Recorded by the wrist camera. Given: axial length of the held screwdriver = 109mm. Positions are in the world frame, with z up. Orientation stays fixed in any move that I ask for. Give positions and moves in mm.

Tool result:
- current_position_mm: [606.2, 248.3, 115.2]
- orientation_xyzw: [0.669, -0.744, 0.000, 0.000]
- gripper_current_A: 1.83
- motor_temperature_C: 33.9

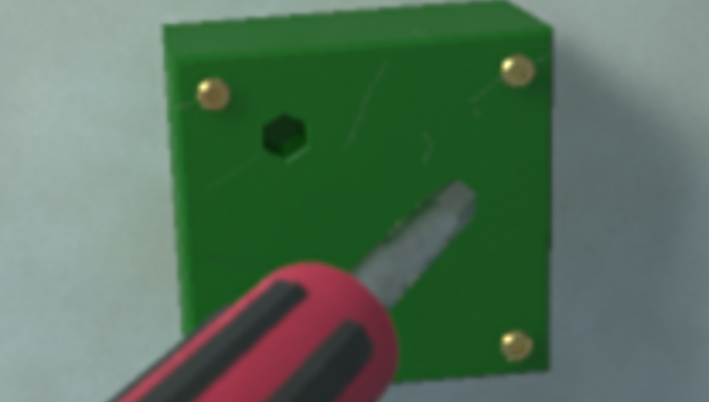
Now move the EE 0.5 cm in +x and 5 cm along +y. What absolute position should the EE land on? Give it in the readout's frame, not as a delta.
[611.2, 298.3, 115.2]
